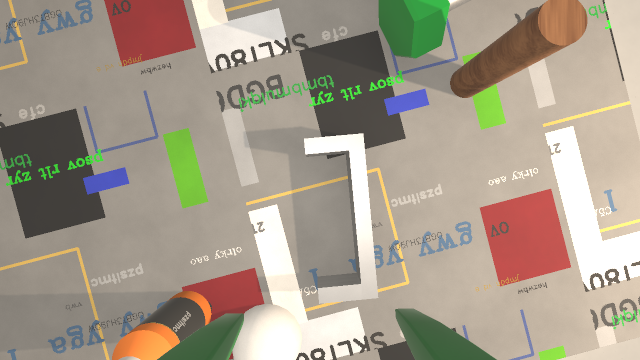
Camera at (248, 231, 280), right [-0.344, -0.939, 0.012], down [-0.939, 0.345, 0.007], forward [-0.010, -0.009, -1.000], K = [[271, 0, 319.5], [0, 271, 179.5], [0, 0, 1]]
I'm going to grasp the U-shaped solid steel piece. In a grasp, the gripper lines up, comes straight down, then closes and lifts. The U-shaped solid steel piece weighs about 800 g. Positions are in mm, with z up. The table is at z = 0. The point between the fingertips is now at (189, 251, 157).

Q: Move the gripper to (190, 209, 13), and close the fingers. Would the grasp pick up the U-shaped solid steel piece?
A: Yes.
